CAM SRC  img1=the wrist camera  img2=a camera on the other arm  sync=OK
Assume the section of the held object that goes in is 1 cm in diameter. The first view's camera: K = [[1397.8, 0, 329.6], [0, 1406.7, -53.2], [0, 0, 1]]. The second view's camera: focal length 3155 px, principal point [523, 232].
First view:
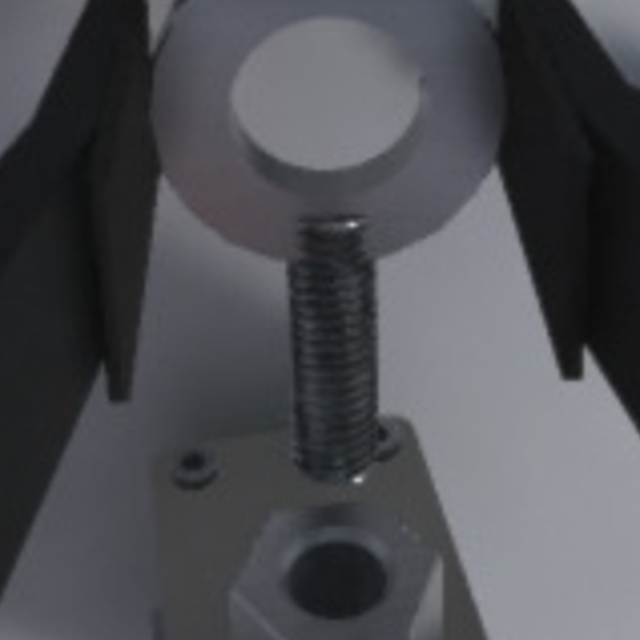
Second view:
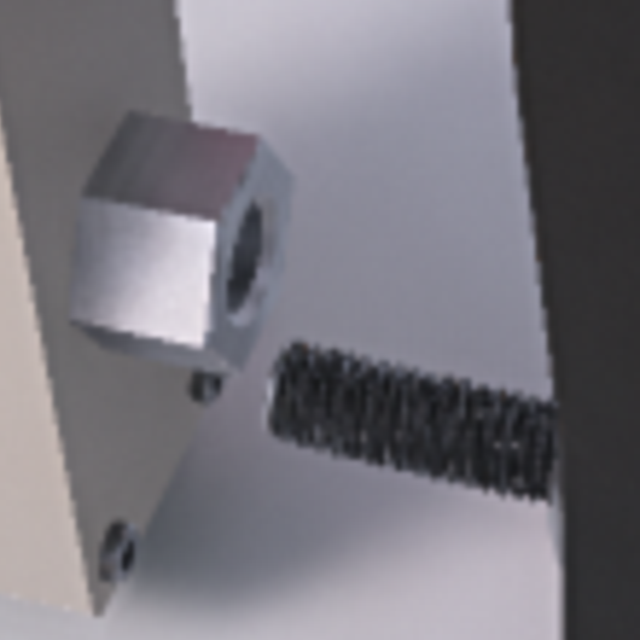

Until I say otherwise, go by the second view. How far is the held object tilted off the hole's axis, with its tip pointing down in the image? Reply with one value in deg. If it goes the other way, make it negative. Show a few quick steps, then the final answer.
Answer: Tip at [281, 388]
20 mm back along its center line: [486, 437]
If it were straight, that would be at [487, 432]
The difference has a component of 5.1 px down in the image
At about 10.99 px/mm, that's 5.1 / 10.99 = 0.5 mm
Its back end leans asin(0.5 / 20) = 1° that way, so its tip points up in the image
Answer: -1
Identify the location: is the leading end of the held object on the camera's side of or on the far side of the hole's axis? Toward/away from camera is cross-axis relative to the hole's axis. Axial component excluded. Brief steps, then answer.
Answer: The second view: tip at [281, 388], hole at [252, 259]
The first view: tip at [335, 457], hole at [336, 571]
Let g be the gap along the axis, d the offset away from the second view's camera, and s the offset downward in the second view
s ≈ 11.1 mm
In the second view it looks 4.9 mm out along the axis: 0.95 g + 0.3 d - 0.01 s = 4.9
In the first view it looks 0.3 mm across the axis (right is positive): -0.77 d + 0.64 s = 0.3
Solving: g = 2.5 mm, d = 8.8 mm
Answer: Far side
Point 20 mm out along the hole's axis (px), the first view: [331, 416]
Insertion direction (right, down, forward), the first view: [0.03, 0.93, 0.37]
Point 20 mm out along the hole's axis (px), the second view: [464, 302]
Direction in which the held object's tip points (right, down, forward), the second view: [-0.95, -0.21, 0.21]
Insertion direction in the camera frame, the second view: [-0.96, -0.19, 0.22]
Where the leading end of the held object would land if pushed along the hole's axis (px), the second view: [255, 383]
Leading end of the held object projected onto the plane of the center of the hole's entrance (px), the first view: [336, 474]
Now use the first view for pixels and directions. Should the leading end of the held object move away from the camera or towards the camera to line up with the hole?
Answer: Towards
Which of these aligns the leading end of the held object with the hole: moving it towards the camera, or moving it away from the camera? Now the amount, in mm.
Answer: Towards, 14.1 mm
